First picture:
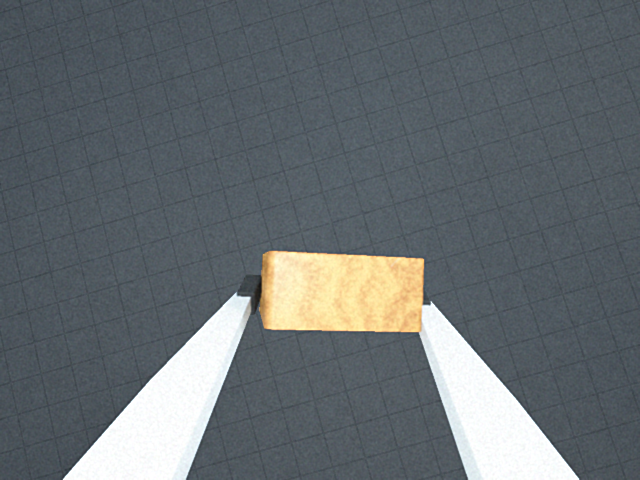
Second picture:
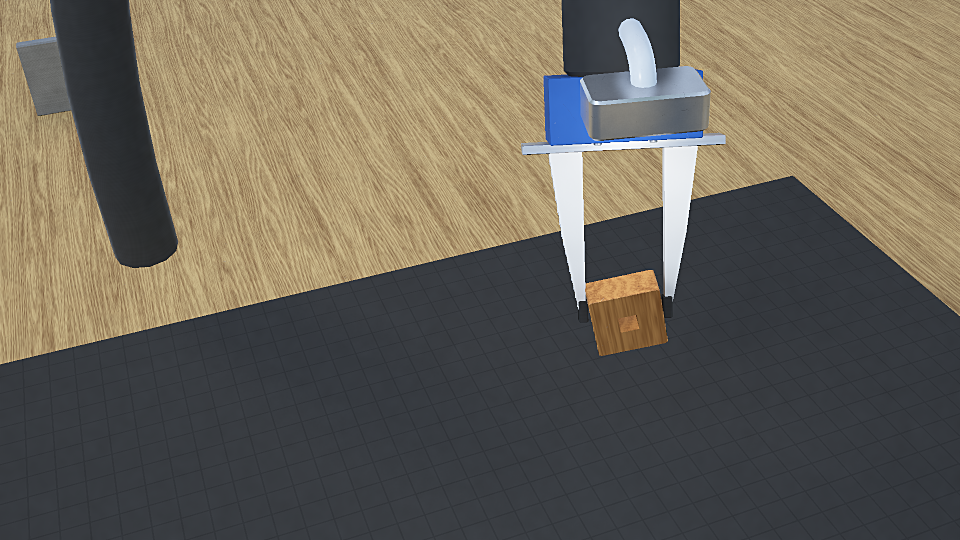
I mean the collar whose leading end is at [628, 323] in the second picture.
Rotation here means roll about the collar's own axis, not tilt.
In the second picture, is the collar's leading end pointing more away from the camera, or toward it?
Toward
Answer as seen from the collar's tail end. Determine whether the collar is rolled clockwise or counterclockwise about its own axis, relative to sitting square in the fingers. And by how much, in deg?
11 degrees clockwise
